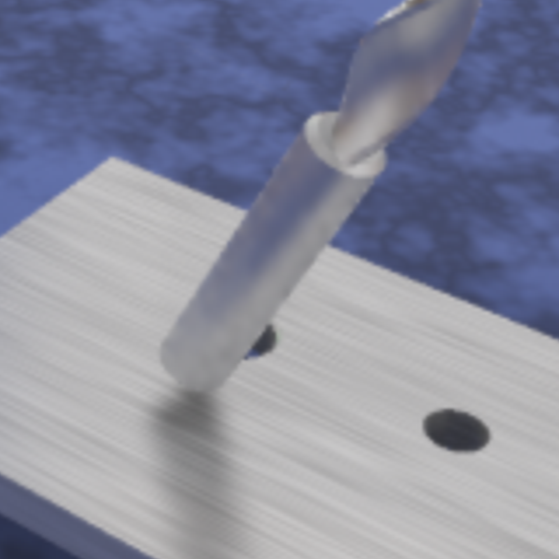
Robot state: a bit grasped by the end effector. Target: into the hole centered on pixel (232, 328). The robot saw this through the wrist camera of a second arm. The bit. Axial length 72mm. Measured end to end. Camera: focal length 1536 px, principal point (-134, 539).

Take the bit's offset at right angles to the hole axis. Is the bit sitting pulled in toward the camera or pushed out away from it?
Pulled in toward the camera, 11 mm.
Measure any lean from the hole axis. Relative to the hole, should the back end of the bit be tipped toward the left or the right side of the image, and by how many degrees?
Toward the left side, 18 degrees
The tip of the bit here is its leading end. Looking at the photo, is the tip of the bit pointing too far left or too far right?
It's pointing too far left.
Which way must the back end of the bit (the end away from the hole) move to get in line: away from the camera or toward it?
Away from the camera
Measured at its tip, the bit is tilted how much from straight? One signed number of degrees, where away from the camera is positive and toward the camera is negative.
+7°
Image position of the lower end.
(190, 366)
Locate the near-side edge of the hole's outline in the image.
(227, 355)
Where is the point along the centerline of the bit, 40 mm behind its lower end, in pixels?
(397, 70)
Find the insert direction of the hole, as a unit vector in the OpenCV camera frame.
[0.01, 0.71, 0.71]
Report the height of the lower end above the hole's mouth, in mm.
3 mm
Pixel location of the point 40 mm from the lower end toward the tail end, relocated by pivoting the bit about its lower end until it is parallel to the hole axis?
(256, 2)
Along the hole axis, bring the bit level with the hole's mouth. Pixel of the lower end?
(186, 387)
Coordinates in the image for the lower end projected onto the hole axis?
(236, 308)
